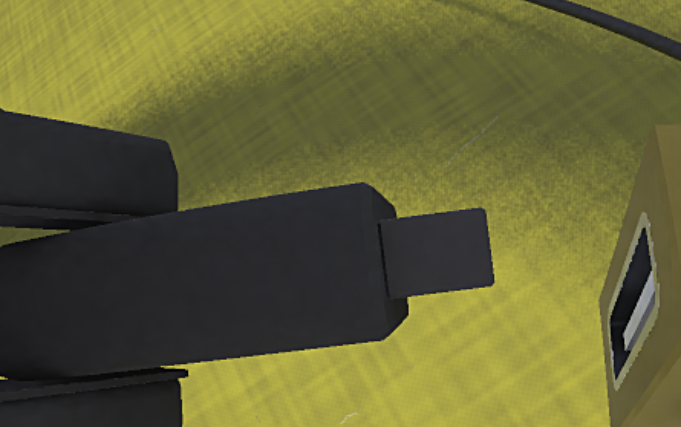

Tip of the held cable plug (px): (485, 249)
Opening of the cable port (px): (629, 312)
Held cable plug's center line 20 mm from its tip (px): (245, 280)
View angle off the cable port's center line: 79 degrees
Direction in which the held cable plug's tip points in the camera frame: [0.99, -0.12, -0.03]
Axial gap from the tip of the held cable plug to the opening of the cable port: 1.16 cm
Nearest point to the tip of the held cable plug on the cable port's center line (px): (488, 317)
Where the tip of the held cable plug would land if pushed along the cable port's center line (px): (626, 243)

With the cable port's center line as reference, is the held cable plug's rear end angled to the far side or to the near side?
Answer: Near side

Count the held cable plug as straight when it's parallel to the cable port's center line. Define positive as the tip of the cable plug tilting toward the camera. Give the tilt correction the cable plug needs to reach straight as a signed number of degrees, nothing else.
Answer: 2

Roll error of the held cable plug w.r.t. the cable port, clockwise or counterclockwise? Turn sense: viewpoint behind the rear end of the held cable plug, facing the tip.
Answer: Clockwise

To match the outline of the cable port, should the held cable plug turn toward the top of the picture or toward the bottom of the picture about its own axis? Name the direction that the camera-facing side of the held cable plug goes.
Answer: Up

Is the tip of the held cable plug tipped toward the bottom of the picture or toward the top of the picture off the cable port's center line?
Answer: Up

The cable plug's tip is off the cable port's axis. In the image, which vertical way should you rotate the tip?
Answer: Down

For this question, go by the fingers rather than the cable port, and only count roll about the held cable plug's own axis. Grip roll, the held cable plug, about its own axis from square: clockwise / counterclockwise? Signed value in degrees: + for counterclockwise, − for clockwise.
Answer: -2

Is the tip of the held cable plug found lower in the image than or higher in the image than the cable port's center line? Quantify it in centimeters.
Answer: Higher, 0.56 cm

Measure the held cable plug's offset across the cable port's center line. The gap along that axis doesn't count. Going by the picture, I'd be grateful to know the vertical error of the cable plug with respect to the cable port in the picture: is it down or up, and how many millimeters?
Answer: Up, 5.6 mm
